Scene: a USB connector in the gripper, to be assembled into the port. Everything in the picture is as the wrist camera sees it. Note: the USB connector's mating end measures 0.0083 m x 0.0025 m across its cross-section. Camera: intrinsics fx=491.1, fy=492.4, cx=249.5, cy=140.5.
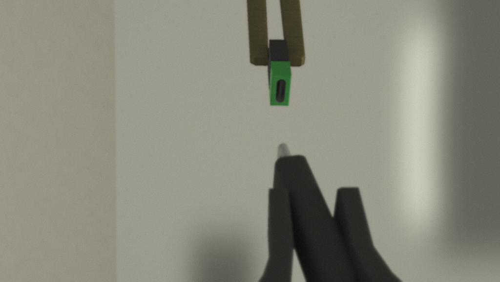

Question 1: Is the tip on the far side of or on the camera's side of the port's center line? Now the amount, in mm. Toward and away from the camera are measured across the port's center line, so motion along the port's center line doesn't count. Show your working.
Tip at (281, 154), port at (280, 91)
Gap along the axis ≈ 29.8 mm
Pushed straight in, it lands at (275, 91)
Its miss has a component of 0.0 px away from the camera
Scale that way ≈ 2.68 px/mm
Offset = 0.0 / 2.68 = 0.0 mm
=> 0.0 mm
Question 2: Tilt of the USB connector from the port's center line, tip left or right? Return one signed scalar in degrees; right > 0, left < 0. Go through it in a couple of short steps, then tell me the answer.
Tip at (281, 154)
30 mm back along its center line: (316, 242)
If it were straight, that would be at (290, 245)
The difference has a component of 27.0 px right
At about 4.61 px/mm, that's 27.0 / 4.61 = 5.9 mm
Its rear end leans asin(5.9 / 30) = 11° that way, so its tip points left
=> -11
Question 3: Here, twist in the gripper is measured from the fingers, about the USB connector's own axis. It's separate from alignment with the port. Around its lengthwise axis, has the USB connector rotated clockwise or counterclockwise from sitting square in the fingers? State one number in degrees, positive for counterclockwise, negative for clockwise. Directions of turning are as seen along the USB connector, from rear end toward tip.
-2
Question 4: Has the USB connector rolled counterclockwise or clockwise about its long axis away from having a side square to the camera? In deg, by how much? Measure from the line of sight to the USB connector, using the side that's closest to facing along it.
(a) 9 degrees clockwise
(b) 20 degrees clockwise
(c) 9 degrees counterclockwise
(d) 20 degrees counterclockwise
b
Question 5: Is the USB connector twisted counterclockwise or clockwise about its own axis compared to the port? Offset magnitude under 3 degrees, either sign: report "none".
none
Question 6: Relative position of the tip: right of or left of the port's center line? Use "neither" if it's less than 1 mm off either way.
left
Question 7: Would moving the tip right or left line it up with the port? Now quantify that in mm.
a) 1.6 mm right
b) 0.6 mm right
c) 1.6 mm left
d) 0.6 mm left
a
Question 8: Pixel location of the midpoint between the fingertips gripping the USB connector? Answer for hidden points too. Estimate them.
(310, 206)
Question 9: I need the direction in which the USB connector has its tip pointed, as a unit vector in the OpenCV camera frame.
[-0.21, -0.62, 0.76]
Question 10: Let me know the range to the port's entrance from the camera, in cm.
15.4 cm
